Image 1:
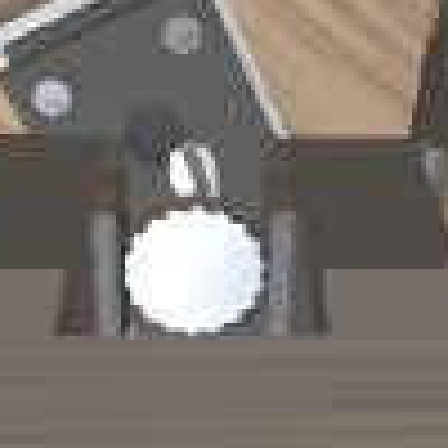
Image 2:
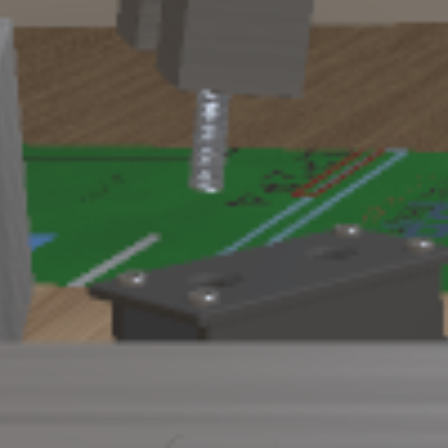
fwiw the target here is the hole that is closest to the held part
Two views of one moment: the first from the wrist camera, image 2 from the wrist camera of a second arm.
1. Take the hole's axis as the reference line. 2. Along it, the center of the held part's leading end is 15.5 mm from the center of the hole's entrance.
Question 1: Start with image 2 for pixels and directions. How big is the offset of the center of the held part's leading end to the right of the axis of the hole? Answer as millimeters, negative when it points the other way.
-1

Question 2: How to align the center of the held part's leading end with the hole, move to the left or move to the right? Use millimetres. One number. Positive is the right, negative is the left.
+1

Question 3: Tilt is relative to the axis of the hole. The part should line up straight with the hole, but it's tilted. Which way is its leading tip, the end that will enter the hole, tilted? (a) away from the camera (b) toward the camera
a

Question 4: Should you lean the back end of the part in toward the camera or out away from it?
away

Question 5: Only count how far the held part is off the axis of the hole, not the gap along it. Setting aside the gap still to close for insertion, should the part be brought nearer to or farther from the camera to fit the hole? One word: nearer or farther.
nearer

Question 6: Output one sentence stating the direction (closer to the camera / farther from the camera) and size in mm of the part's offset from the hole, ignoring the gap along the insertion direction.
The part is 3 mm farther from the camera.
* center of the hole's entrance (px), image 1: (160, 133)
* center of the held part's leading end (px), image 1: (192, 164)
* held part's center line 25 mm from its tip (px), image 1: (194, 255)
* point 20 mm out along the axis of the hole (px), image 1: (172, 177)
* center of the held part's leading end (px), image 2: (205, 187)
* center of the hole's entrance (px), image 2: (214, 279)
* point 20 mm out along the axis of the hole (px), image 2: (210, 163)
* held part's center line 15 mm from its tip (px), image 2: (212, 101)
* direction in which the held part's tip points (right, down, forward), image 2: [-0.10, 0.96, 0.27]
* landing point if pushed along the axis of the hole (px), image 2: (209, 275)
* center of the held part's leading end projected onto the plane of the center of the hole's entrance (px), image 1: (181, 131)

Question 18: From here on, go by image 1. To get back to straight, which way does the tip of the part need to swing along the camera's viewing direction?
Away from the camera

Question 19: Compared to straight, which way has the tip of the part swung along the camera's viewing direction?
Toward the camera
